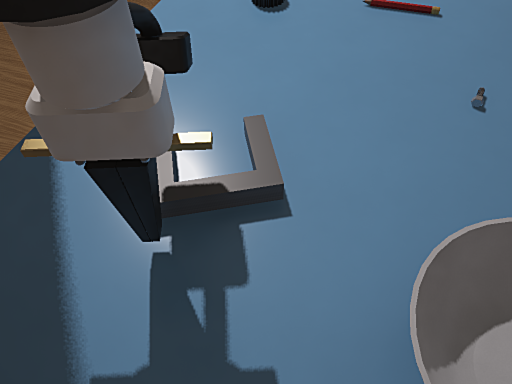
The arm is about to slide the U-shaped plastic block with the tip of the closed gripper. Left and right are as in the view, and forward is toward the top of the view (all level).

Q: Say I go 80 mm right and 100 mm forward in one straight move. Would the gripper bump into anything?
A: Yes
